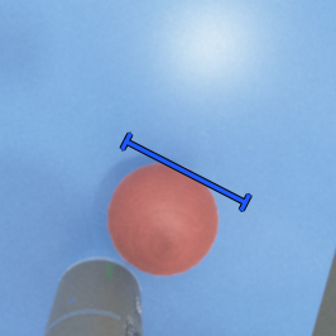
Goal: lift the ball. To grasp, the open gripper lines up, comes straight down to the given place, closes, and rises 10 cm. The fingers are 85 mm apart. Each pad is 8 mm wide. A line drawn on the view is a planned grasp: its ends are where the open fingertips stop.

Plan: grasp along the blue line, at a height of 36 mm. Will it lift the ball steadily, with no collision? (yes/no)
no
